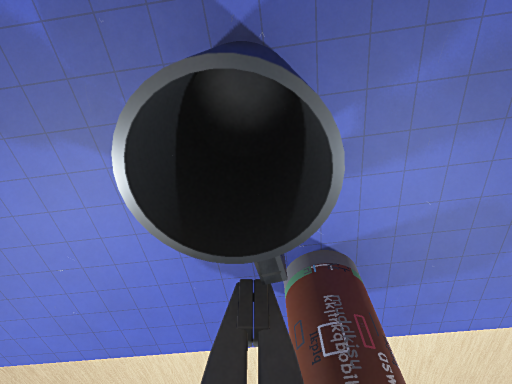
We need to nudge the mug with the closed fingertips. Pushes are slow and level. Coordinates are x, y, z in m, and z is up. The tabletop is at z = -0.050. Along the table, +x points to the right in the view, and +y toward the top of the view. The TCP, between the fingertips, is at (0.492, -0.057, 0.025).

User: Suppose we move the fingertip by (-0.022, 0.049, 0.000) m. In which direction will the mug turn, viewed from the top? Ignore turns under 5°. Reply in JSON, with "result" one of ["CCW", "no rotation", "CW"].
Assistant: {"result": "CW"}

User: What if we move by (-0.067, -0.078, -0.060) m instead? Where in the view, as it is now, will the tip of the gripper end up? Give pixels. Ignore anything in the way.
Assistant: (174, 295)

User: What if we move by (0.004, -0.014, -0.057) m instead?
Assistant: (259, 237)

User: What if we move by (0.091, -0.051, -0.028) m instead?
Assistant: (385, 307)

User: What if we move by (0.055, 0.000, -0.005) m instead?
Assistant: (357, 280)
